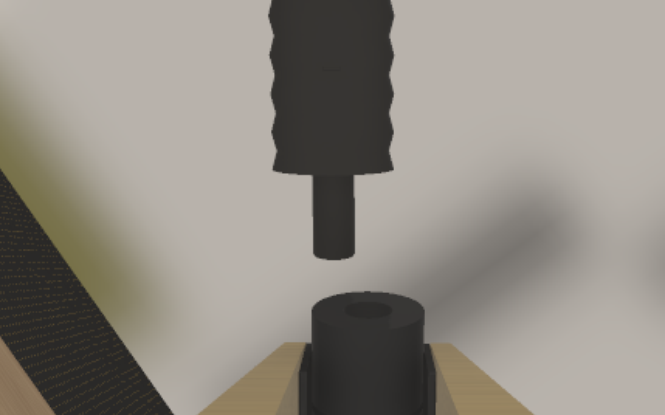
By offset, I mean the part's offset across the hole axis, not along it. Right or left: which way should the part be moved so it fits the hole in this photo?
right

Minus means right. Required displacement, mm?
-5.8 mm

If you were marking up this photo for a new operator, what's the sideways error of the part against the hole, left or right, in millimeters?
Left, 5.8 mm

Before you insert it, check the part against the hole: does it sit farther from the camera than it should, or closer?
Farther

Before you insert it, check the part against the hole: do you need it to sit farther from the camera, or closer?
Closer

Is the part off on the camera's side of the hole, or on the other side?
the other side
